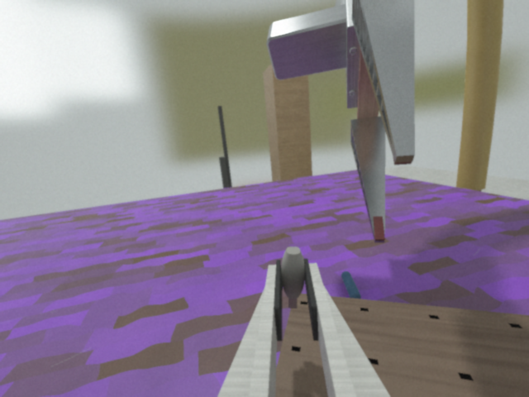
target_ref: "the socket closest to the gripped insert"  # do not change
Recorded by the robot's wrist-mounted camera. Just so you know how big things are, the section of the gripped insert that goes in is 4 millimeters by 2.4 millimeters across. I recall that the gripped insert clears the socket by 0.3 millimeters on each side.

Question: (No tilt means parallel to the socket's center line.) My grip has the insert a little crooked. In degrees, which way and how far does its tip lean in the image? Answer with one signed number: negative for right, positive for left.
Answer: 4°
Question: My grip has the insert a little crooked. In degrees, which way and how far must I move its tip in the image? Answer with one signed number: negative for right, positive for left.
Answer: -4°
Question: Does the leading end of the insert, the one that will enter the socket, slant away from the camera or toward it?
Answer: away
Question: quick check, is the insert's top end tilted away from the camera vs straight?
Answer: no
